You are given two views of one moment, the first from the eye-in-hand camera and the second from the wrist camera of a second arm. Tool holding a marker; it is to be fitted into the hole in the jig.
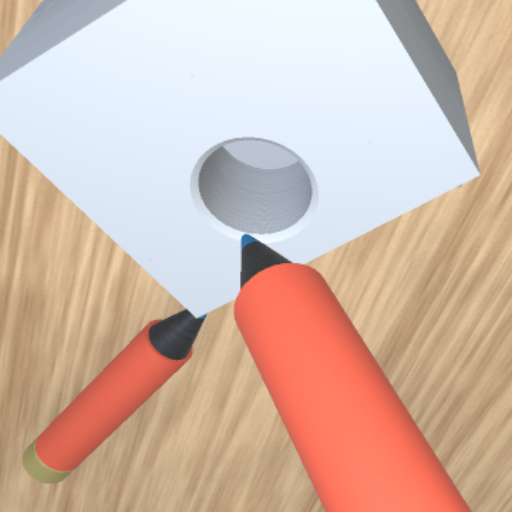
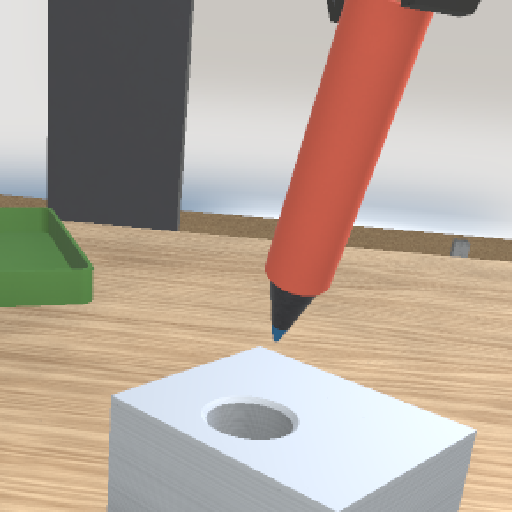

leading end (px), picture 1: (245, 237)
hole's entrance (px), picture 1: (255, 193)
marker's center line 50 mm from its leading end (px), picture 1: (343, 414)
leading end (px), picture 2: (275, 339)
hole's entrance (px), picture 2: (250, 416)
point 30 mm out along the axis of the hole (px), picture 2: (261, 311)
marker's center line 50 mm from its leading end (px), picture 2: (332, 171)
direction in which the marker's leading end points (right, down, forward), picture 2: [-0.15, 0.71, 0.68]
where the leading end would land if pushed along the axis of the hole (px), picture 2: (266, 416)
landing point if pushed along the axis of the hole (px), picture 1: (255, 174)
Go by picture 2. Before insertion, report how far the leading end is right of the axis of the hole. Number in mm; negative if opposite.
4.5
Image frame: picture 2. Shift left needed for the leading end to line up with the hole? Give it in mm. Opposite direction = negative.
4.5
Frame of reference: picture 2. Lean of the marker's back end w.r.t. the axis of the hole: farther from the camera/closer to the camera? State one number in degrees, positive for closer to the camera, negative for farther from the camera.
20
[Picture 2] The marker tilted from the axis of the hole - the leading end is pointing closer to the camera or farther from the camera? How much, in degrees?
farther, 20 degrees
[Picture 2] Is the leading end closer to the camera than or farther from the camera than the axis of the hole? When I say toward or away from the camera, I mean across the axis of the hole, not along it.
farther
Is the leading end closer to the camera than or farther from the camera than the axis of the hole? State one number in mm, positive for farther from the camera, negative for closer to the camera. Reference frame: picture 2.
1.2
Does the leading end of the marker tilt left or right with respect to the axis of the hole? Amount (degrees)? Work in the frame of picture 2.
left, 9 degrees
